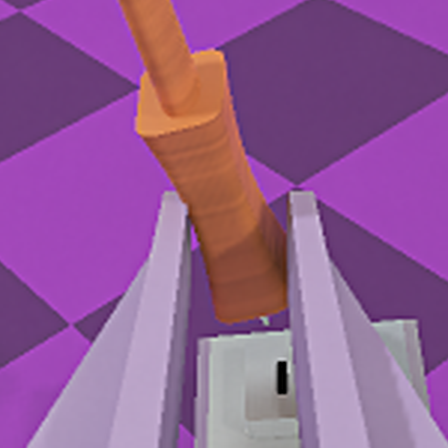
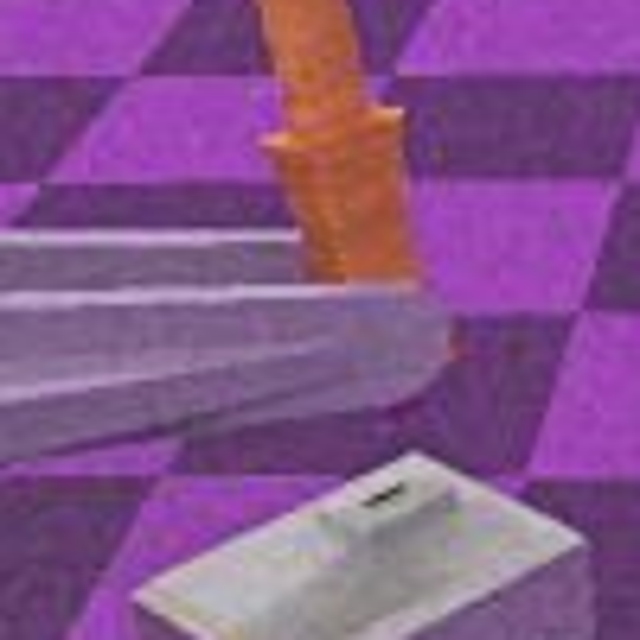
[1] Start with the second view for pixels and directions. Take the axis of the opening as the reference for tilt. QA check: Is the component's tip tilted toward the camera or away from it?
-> The tip is tilted 8° toward the camera.
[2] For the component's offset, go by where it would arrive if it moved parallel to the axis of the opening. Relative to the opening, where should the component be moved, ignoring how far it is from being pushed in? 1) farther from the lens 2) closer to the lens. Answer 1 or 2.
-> 2
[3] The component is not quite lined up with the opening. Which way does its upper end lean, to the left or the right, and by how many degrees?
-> To the left, 5°
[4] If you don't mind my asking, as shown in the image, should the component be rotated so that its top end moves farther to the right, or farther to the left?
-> Its top end should move 5° farther to the right.
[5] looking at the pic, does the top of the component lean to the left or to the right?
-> left
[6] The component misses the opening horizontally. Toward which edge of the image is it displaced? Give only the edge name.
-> right
